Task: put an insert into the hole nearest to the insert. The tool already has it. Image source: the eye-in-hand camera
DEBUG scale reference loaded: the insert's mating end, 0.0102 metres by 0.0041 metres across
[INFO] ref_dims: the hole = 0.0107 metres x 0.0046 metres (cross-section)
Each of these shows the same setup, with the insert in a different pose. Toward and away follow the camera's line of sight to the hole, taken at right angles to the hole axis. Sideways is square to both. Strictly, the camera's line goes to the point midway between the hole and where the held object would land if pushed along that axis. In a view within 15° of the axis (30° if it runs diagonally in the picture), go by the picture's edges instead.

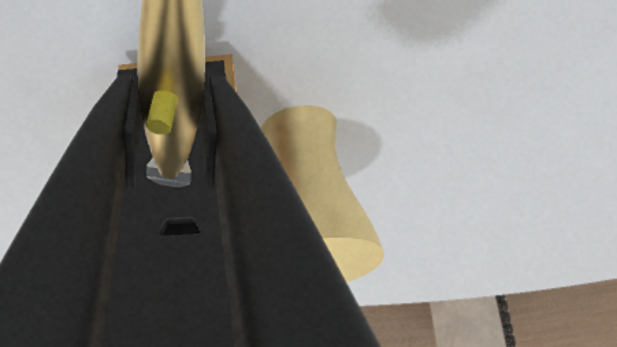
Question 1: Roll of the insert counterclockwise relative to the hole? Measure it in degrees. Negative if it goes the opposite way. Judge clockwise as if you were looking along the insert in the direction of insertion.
-10
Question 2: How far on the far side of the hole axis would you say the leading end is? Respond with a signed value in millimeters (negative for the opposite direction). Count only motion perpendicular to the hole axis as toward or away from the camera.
4.6
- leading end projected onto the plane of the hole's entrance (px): x=178, y=210

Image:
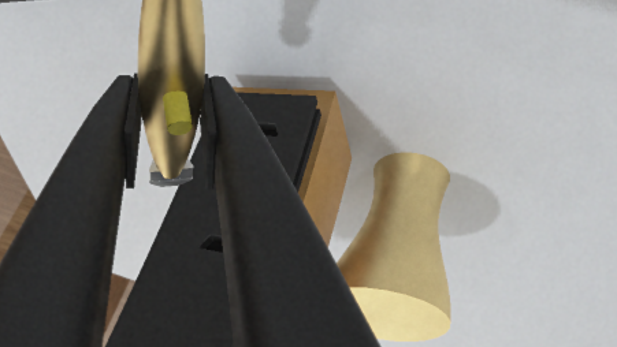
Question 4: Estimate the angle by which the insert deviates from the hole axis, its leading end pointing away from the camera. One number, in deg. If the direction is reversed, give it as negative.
15
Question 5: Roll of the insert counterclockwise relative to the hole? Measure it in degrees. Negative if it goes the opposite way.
29
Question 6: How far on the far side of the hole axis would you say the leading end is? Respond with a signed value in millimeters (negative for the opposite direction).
2.7
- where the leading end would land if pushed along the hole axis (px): x=207, y=241

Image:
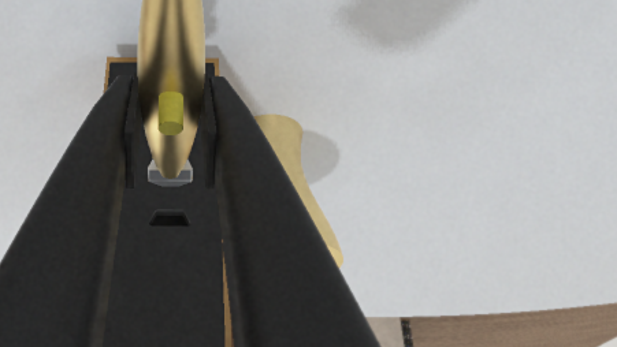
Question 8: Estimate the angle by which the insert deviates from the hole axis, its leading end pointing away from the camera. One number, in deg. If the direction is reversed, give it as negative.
0
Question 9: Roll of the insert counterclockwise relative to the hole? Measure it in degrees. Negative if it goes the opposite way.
0
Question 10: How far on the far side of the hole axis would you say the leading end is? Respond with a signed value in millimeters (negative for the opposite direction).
0.0
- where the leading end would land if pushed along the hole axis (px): x=169, y=217

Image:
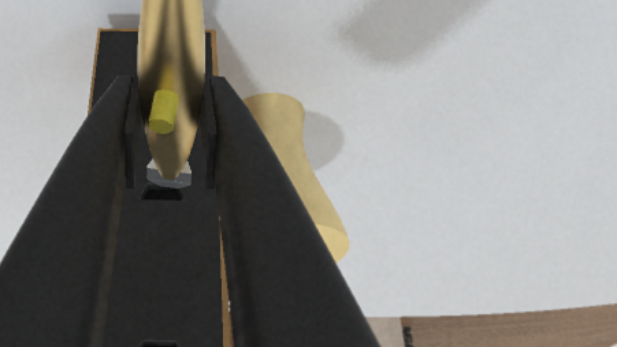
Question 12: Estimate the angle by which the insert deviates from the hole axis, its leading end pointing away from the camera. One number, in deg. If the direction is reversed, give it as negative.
0
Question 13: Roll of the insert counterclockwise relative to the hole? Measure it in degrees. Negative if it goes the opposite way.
-8
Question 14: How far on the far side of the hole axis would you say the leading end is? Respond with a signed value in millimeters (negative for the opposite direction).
0.2
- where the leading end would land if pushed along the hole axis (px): x=169, y=190

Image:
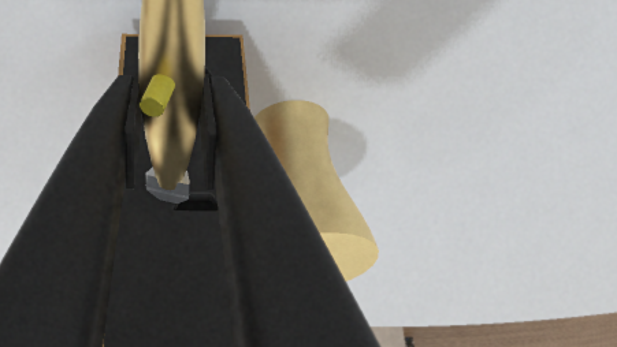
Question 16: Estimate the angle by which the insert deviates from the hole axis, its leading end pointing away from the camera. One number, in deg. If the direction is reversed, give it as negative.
-8
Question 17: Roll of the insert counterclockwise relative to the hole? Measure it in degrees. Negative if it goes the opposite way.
-16
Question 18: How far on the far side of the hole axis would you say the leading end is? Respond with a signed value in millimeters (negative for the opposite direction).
0.3
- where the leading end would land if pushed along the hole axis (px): x=169, y=199

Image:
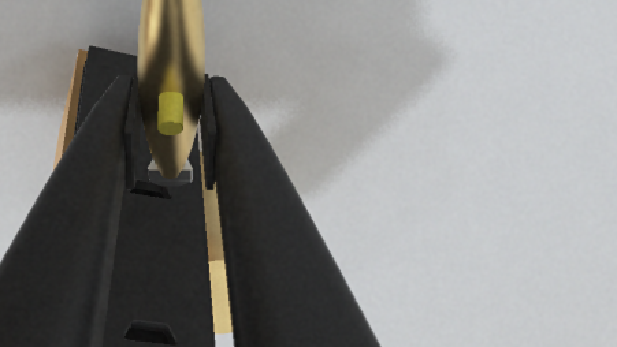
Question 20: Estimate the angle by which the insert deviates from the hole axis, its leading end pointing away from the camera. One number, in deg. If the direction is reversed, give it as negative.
17
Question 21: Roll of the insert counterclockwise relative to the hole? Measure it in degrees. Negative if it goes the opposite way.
0
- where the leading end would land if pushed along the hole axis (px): x=165, y=193

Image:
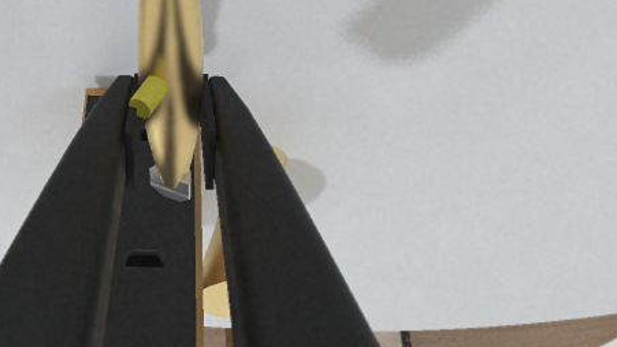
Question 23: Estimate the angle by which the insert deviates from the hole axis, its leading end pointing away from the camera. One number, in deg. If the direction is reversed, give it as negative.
-8
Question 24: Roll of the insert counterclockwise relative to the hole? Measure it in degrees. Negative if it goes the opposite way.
-26
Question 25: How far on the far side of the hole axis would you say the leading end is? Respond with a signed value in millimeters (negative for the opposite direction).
5.7
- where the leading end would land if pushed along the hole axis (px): x=172, y=238

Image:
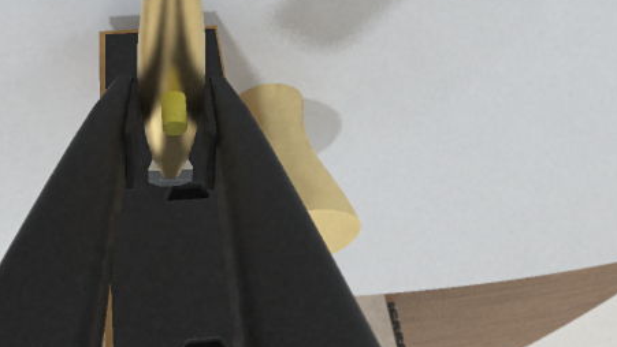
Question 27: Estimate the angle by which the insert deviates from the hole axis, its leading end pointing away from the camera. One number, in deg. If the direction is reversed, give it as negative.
0
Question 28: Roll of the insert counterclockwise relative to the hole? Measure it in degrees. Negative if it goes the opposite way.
-1
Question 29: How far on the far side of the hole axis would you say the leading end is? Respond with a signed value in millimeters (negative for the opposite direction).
-0.4
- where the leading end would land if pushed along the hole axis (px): x=169, y=191
